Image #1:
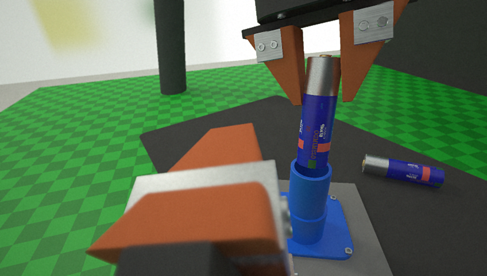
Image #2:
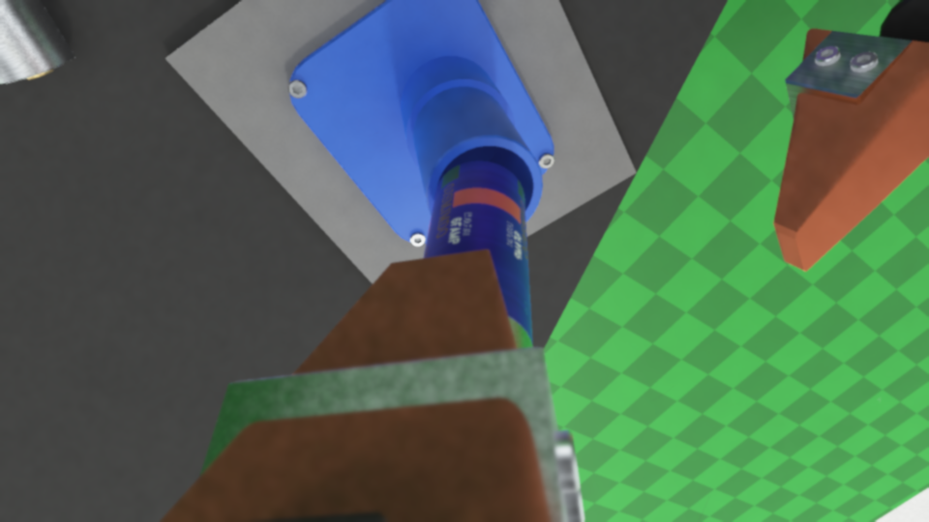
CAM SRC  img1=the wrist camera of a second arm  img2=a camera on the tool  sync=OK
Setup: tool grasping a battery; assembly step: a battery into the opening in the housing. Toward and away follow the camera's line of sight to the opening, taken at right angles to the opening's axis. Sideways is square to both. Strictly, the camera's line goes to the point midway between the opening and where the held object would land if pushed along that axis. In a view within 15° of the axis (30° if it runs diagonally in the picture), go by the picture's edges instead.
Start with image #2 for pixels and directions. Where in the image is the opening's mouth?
[485, 192]

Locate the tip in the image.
[479, 200]

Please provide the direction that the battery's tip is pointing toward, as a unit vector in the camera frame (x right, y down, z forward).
[0.06, -0.62, 0.78]

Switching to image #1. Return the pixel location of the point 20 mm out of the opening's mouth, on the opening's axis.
[314, 142]

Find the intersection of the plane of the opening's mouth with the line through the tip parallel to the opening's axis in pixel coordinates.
[311, 165]

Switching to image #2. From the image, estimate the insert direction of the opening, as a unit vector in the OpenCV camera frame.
[-0.15, -0.55, 0.82]

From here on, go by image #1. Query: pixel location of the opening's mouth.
[311, 166]

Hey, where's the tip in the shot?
[311, 162]

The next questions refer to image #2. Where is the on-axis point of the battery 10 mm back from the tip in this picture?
[478, 224]

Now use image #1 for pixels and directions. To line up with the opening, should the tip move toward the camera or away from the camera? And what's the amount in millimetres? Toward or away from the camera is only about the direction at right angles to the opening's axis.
Toward, 1.9 mm

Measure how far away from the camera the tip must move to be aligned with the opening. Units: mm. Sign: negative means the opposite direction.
-1.9

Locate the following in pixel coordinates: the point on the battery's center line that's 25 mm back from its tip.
[316, 128]

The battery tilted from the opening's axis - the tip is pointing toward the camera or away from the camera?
Toward

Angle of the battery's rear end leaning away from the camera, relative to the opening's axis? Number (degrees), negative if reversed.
+13

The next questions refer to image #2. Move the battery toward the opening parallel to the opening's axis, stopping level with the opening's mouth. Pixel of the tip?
[478, 196]

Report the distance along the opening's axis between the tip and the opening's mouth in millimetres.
2.2 mm

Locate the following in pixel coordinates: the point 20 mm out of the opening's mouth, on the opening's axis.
[503, 235]

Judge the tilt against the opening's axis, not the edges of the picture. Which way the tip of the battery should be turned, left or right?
It should be turned to the left.

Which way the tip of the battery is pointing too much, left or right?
It points too much to the right.
